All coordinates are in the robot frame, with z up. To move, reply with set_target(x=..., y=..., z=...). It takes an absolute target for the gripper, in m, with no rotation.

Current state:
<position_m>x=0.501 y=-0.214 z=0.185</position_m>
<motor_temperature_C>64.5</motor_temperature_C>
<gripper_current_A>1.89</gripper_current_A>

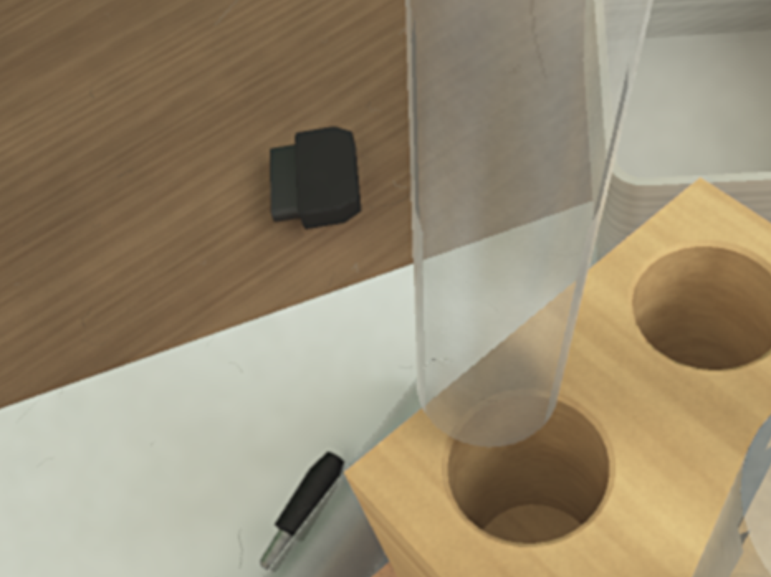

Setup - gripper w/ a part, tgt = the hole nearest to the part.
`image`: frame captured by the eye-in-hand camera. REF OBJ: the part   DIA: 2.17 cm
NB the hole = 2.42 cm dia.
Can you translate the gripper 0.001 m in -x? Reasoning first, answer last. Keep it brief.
Now at x=0.501 y=-0.214 z=0.185
Move by x=-0.001 y=0.000 z=0.000
x: 0.501 - 0.001 = 0.500
y: -0.214 + 0.000 = -0.214
z: 0.185 + 0.000 = 0.185
=> set_target(x=0.500, y=-0.214, z=0.185)
